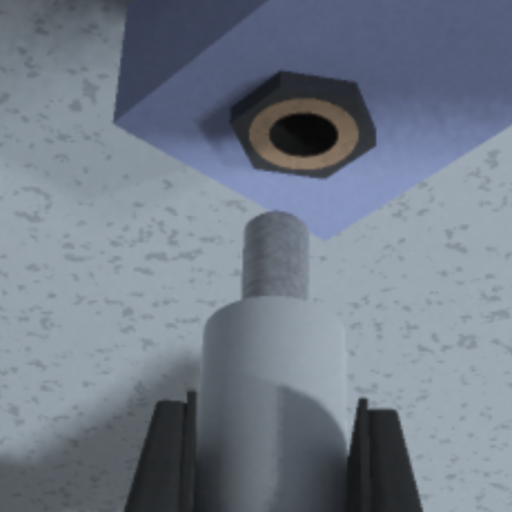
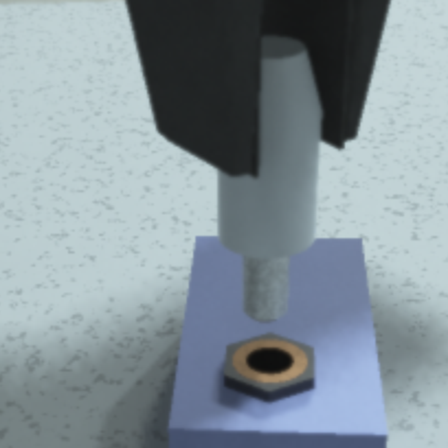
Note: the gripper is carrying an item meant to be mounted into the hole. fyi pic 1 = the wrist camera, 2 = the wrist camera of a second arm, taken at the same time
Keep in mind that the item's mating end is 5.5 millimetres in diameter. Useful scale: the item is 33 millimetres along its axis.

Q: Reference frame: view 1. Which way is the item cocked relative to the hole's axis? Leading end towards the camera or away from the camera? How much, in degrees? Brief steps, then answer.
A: Leading end at (276, 224)
20 mm back along its center line: (271, 437)
If it were straight, that would be at (271, 437)
The difference has a component of 0.0 px towards the camera
At about 6.35 px/mm, that's 0.0 / 6.35 = 0.0 mm
Its tail end leans asin(0.0 / 20) = 0° that way
Final answer: 0 degrees
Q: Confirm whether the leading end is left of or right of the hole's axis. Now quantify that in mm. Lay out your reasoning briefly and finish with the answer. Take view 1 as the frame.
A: Leading end at (276, 224), hole at (303, 135)
Gap along the axis ≈ 8.8 mm
Pushed straight in, it lands at (278, 144)
Its miss has a component of 25.1 px left
Scale that way ≈ 11.31 px/mm
Offset = 25.1 / 11.31 = 2.2 mm
Final answer: Left, 2.2 mm
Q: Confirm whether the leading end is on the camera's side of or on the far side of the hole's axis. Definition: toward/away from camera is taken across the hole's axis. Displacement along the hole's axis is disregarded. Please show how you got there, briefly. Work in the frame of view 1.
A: View 1: leading end at (276, 224), hole at (303, 135)
View 2: leading end at (265, 313), hole at (269, 360)
Let g be the gap along the axis, d the offset away from view 1's camera, and s the offset to the right in view 1
s ≈ -2.2 mm
In view 1 it looks 7.6 mm out along the axis: 0.76 g + 0.65 d + 0.01 s = 7.6
In view 2 it looks 5.7 mm out along the axis: 0.82 g - 0.43 d + 0.38 s = 5.7
Solving: g = 8.8 mm, d = 1.5 mm
Final answer: Far side
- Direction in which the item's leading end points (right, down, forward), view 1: [0.01, -0.76, 0.65]
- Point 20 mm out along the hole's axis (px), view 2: (273, 223)
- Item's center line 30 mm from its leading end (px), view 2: (269, 78)
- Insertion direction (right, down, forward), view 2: [0.03, 0.84, 0.54]
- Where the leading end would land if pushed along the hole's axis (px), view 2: (263, 372)
